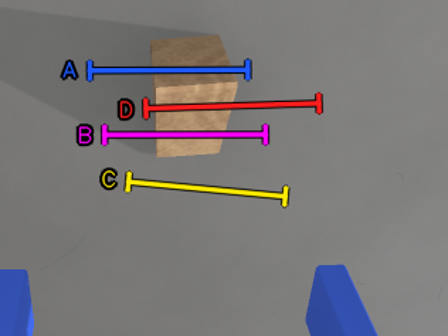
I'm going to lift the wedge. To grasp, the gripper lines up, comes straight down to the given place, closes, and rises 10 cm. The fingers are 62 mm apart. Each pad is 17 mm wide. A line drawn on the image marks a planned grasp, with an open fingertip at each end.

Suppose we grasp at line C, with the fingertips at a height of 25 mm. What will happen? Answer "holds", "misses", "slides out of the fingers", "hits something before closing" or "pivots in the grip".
misses
